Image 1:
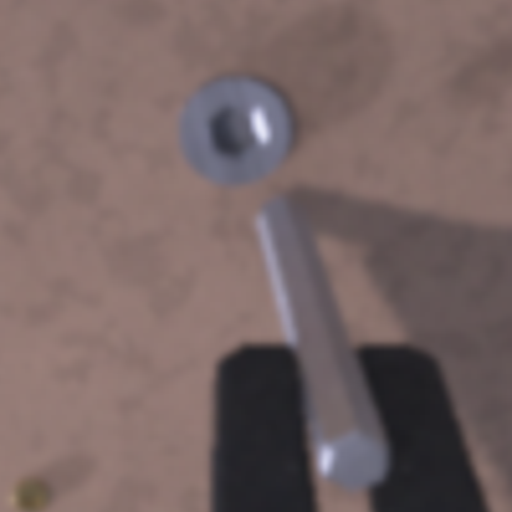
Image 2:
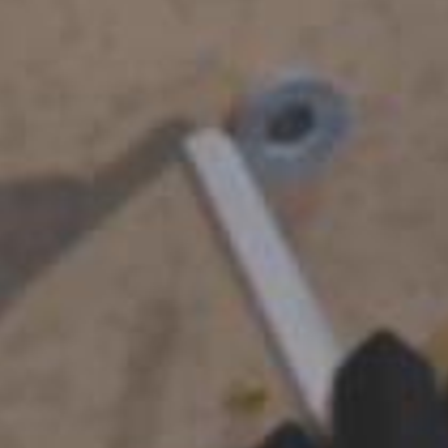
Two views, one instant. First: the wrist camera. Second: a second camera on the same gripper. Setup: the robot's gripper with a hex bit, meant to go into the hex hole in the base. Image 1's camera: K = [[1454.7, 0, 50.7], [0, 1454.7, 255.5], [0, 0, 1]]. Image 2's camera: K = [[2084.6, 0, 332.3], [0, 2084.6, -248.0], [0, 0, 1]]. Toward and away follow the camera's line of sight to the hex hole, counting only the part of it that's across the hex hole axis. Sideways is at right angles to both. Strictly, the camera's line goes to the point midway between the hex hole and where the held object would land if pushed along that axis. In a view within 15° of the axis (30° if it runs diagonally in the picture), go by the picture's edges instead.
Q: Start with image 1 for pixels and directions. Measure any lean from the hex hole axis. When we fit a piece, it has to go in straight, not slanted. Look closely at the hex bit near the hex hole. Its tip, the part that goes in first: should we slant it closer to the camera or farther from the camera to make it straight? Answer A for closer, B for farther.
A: B

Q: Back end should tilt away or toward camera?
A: toward

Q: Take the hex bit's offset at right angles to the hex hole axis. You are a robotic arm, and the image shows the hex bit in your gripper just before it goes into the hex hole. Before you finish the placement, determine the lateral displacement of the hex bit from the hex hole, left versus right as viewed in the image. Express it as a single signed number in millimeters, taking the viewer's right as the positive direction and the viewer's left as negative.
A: +3 mm

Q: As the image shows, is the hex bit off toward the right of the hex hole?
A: Yes

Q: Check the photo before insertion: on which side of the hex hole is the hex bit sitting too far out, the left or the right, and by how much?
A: The right, 3 mm

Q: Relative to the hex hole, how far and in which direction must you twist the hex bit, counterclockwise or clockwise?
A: Twist it 18° counterclockwise.

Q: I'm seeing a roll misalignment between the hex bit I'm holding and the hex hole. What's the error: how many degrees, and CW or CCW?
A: 18° CW

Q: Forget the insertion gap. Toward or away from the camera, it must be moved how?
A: Toward the camera

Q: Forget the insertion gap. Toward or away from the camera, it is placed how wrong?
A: Too far away from the camera
